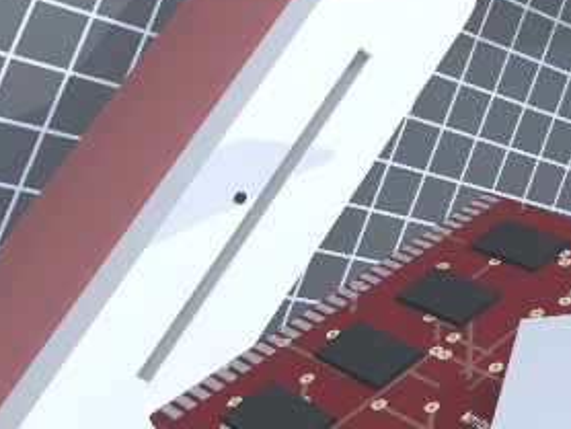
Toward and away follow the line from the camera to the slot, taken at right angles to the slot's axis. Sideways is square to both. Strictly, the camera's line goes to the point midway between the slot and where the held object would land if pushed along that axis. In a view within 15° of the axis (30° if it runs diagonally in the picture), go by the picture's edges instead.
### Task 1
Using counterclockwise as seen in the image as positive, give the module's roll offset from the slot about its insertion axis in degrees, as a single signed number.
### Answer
-36
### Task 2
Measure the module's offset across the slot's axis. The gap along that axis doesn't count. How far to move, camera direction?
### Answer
3 mm away from the camera.
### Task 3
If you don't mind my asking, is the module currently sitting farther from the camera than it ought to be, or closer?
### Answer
closer
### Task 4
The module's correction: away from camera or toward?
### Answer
Away from the camera.
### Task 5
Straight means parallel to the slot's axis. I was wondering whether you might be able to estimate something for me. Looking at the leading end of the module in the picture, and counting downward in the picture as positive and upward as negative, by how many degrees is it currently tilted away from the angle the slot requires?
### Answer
+6°
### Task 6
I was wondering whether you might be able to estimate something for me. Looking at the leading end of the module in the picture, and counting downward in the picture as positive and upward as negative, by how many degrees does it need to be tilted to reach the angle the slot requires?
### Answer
-6°
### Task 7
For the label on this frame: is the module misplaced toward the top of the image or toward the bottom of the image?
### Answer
Bottom
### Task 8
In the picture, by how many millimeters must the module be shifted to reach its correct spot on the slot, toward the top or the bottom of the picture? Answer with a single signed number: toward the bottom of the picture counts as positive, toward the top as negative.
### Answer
-4 mm
